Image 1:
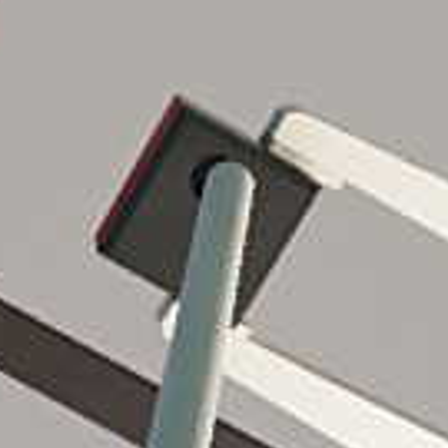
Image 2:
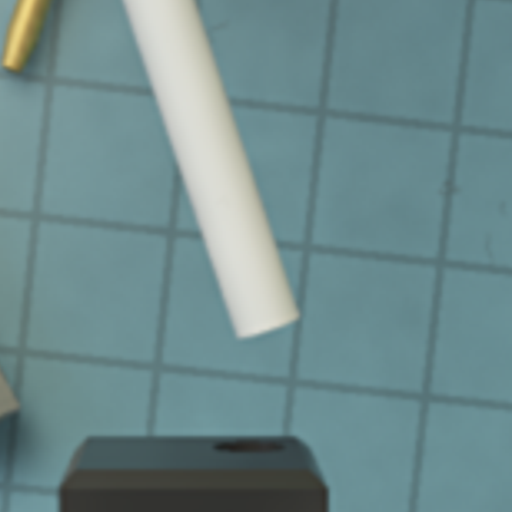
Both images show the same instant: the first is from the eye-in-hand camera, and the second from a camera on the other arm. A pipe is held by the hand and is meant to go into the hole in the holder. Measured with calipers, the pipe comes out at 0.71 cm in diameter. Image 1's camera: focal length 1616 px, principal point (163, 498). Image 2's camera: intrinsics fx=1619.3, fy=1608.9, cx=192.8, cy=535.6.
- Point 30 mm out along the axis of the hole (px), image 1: (233, 216)
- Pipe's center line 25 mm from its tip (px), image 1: (214, 263)
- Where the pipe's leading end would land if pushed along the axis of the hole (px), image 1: (221, 169)
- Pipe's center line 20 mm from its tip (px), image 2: (208, 149)
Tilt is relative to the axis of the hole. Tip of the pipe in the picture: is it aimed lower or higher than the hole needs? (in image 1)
higher
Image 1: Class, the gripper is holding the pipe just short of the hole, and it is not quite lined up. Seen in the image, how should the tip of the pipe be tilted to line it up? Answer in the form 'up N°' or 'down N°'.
down 16°
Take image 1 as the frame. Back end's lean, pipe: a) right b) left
b
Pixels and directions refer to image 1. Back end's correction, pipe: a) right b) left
a
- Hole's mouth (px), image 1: (215, 180)
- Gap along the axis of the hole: 13.3 mm
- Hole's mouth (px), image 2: (248, 447)
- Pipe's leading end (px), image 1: (229, 183)
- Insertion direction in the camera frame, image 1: [-0.06, -0.36, 0.93]
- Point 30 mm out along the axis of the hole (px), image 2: (250, 170)
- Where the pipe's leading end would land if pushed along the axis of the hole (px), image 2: (267, 446)
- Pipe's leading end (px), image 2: (268, 327)
